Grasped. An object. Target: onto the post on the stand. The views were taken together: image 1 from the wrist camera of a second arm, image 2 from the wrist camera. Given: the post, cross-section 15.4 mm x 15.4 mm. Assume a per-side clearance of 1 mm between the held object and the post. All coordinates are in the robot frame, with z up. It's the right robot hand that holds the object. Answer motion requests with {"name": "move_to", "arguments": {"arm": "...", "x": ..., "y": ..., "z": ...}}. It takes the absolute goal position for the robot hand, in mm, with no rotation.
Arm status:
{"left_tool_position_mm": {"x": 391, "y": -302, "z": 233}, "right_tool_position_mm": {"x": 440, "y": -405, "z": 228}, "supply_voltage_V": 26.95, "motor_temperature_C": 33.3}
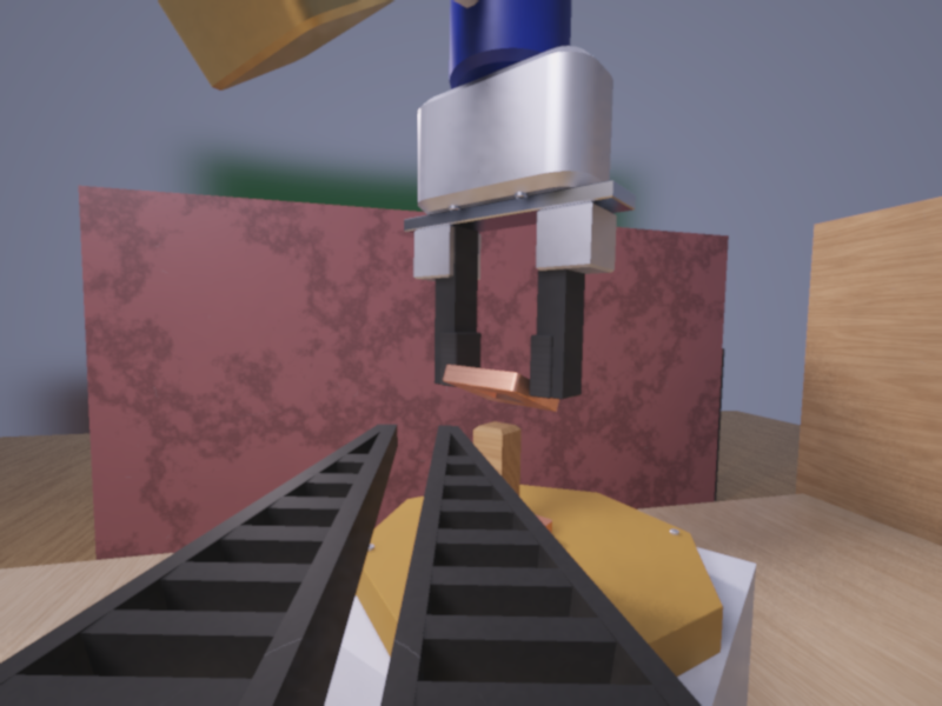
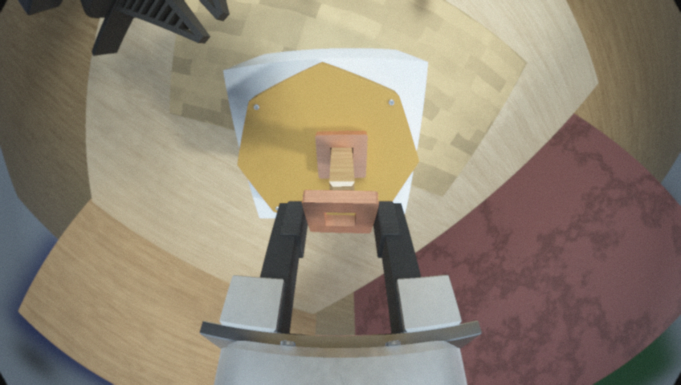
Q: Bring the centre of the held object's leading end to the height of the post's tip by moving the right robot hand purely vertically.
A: {"name": "move_to", "arguments": {"arm": "right", "x": 440, "y": -405, "z": 215}}

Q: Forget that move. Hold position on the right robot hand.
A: {"name": "move_to", "arguments": {"arm": "right", "x": 440, "y": -405, "z": 228}}
